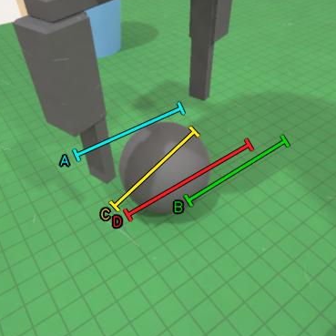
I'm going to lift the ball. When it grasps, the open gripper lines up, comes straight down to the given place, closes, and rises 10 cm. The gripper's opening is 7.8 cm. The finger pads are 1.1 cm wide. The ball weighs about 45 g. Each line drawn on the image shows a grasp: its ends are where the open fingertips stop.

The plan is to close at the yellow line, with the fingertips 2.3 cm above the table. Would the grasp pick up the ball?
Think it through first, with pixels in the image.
Open fingertips: (114, 206) and (194, 131)
Way in: clear.
The fingers overlap it by 2.9 cm from their tips.
Width at the pads: 5.2 cm
Once gripped, the pads press on it head-on.
Weight: about 45 g
Center of mass: (164, 167), 0.6 cm horizontally from the middle of where it's gripped
The pads can hold that.
Answer: Yes.
